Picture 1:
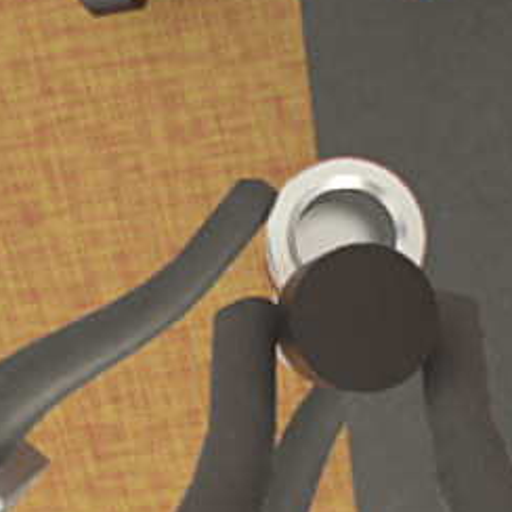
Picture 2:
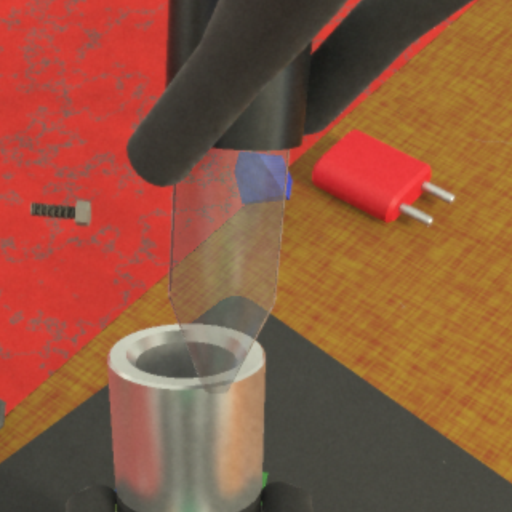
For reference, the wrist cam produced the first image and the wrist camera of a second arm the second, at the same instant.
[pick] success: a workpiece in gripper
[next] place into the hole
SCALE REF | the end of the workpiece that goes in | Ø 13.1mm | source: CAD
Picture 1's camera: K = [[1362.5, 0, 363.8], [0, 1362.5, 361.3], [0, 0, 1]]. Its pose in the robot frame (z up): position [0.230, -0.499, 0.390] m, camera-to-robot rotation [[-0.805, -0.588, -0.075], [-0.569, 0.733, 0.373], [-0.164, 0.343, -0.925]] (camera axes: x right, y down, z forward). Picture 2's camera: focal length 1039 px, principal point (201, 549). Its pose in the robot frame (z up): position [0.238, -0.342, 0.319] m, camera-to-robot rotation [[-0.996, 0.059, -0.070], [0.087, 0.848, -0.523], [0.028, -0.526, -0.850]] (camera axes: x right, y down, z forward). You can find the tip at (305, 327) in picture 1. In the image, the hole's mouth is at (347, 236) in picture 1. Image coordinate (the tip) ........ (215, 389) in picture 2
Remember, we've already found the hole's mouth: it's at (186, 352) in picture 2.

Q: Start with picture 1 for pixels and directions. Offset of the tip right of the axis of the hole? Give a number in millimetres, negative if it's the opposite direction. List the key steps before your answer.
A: Tip at (305, 327), hole at (347, 236)
Gap along the axis ≈ 0.7 mm
Pushed straight in, it lands at (305, 327)
Its miss has a component of 41.9 px left
Scale that way ≈ 7.28 px/mm
Offset = 41.9 / 7.28 = 5.8 mm
=> -5.8
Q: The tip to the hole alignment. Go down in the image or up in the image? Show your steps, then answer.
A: Tip at (305, 327), hole at (347, 236)
Gap along the axis ≈ 0.7 mm
Pushed straight in, it lands at (305, 327)
Its miss has a component of 90.6 px down in the image
Scale that way ≈ 7.29 px/mm
Offset = 90.6 / 7.29 = 12.4 mm
=> up
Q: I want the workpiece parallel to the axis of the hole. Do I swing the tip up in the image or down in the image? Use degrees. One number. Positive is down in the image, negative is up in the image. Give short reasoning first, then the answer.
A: Tip at (305, 327)
30 mm back along its center line: (341, 321)
If it were straight, that would be at (316, 323)
The difference has a component of 2.0 px up in the image
At about 8.71 px/mm, that's 2.0 / 8.71 = 0.2 mm
Its back end leans asin(0.2 / 30) = 0° that way
=> 0
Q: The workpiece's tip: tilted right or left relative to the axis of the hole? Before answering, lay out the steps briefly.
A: Tip at (305, 327)
30 mm back along its center line: (341, 321)
If it were straight, that would be at (316, 323)
The difference has a component of 25.4 px right
At about 8.7 px/mm, that's 25.4 / 8.7 = 2.9 mm
Its back end leans asin(2.9 / 30) = 6° that way, so its tip points left
=> left
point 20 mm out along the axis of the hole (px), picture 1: (358, 223)
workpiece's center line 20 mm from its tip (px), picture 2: (226, 229)
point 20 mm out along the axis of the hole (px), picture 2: (183, 206)
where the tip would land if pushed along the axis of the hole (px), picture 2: (215, 393)
